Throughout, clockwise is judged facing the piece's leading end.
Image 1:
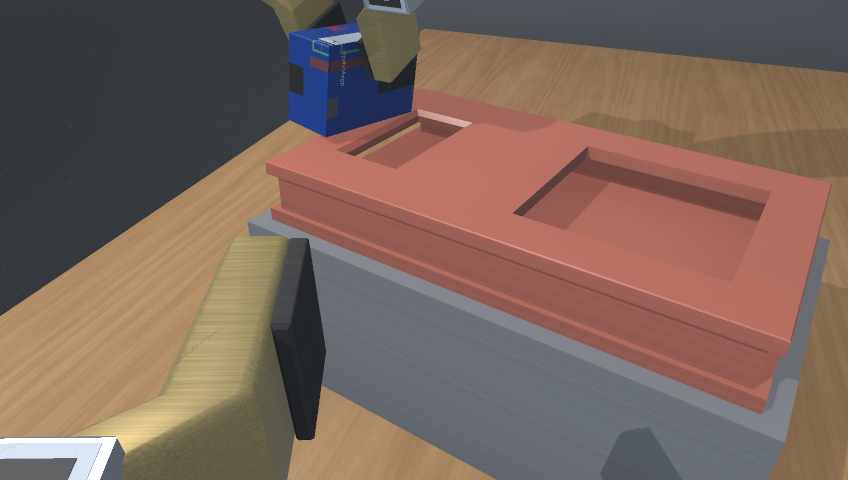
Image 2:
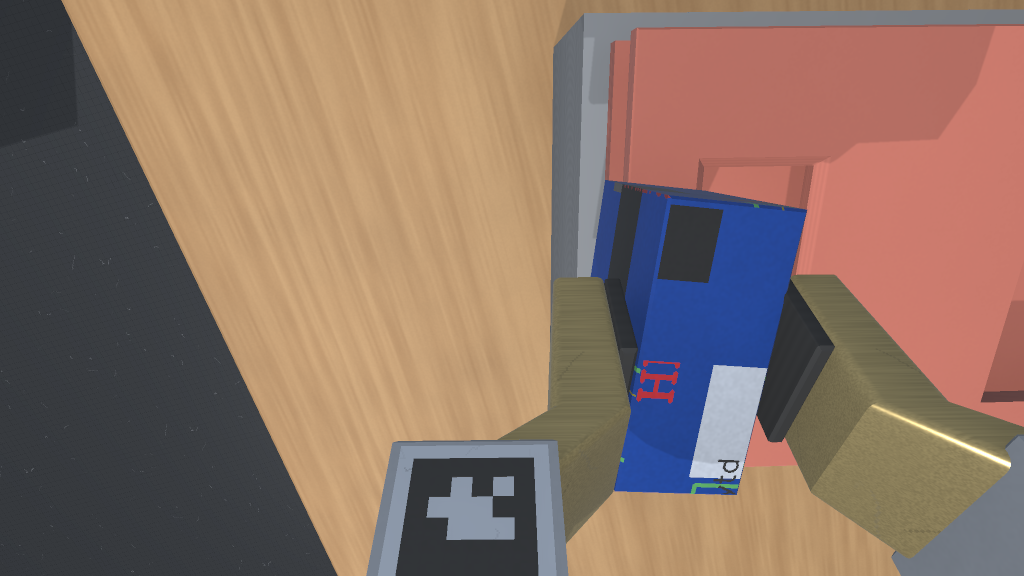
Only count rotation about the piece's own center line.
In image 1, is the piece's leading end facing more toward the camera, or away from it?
away

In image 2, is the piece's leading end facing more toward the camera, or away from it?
away

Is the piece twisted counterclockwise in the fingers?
yes

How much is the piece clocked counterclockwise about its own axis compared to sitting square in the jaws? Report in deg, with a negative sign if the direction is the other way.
7
